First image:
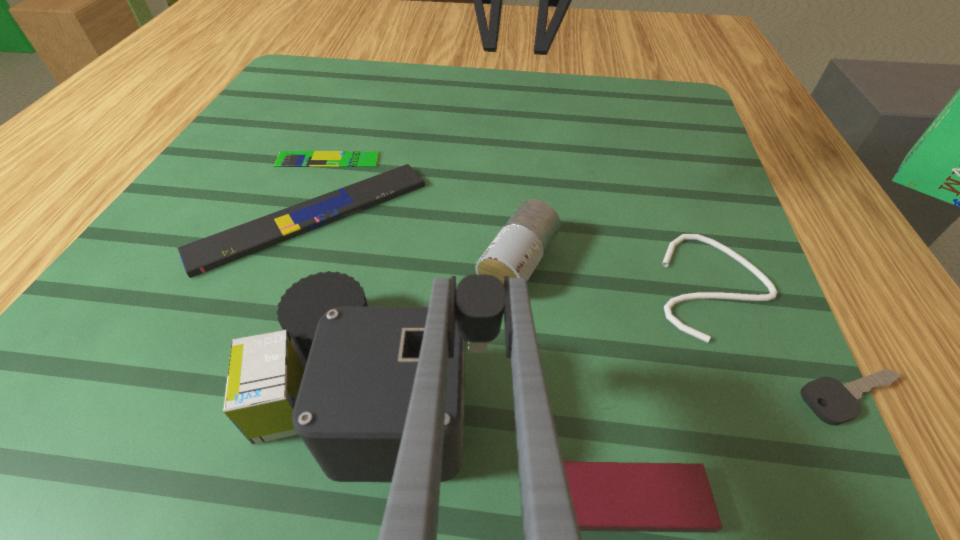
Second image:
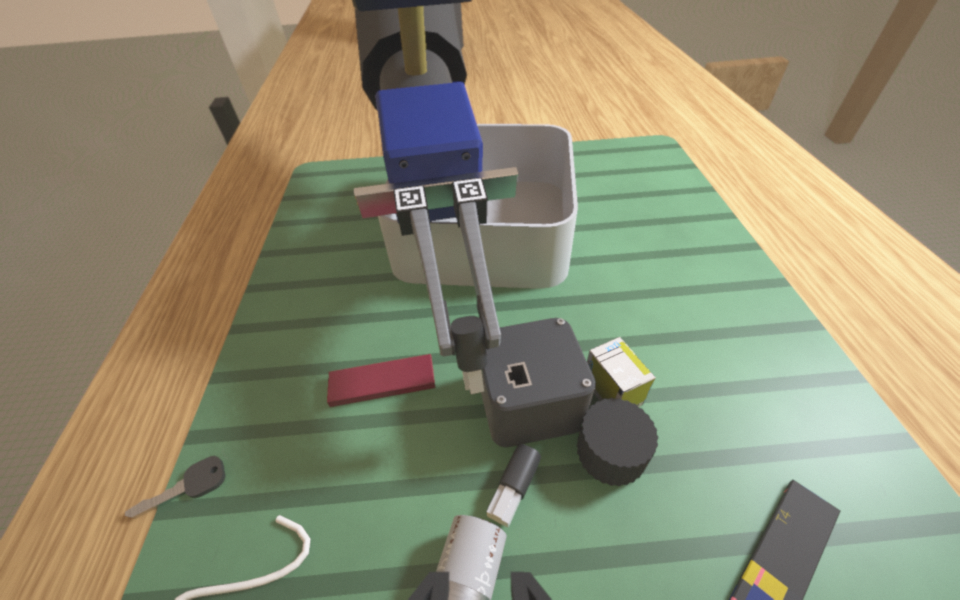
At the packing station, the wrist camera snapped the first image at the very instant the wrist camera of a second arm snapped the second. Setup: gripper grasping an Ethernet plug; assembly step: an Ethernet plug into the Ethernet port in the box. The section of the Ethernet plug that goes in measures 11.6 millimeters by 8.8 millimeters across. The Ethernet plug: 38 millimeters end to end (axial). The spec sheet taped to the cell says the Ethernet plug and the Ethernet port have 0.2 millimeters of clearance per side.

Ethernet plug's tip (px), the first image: [477, 337]
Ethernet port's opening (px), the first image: [413, 344]
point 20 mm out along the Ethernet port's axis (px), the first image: [407, 311]
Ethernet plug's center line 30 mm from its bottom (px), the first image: [479, 305]
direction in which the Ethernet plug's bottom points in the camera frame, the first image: [-0.03, 0.45, 0.89]
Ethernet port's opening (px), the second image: [519, 374]
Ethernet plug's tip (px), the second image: [475, 385]
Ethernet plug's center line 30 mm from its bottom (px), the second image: [468, 338]
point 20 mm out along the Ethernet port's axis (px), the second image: [520, 352]
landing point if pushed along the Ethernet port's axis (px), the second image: [475, 386]
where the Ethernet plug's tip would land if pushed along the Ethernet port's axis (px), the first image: [477, 340]
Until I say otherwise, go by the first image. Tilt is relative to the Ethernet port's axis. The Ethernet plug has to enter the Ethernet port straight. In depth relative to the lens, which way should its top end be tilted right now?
Away from the lens
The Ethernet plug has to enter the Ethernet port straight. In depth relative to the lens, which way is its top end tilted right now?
Toward the lens
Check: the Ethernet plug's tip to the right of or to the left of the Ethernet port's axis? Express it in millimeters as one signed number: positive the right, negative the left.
23.5
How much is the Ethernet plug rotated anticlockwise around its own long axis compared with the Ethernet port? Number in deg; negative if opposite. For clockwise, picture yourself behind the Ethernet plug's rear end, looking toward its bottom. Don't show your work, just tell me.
0
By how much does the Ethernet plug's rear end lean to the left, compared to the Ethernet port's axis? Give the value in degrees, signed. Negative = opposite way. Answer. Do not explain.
1
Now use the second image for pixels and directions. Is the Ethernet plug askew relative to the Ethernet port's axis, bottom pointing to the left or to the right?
right
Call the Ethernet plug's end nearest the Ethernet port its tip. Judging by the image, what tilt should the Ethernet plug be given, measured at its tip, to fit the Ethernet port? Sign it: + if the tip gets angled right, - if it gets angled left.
-4°
